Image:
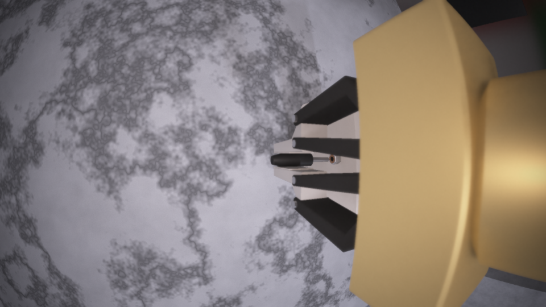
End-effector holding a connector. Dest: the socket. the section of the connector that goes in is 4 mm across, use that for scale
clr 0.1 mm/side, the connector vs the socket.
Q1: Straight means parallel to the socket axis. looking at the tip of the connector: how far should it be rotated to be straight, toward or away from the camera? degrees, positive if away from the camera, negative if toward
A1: +5°
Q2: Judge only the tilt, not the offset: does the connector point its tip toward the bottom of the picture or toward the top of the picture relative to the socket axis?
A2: down
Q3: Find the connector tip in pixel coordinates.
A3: (328, 159)
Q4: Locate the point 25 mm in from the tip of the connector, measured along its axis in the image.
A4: (302, 159)
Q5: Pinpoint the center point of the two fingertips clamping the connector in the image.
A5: (284, 159)
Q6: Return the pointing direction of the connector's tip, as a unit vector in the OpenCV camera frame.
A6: [0.94, 0.00, 0.34]
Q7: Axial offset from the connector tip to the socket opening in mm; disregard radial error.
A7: 6.1 mm
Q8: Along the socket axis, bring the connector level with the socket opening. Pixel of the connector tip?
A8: (333, 158)
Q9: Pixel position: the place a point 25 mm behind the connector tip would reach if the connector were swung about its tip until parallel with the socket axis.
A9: (304, 162)
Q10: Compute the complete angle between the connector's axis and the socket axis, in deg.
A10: 7 deg
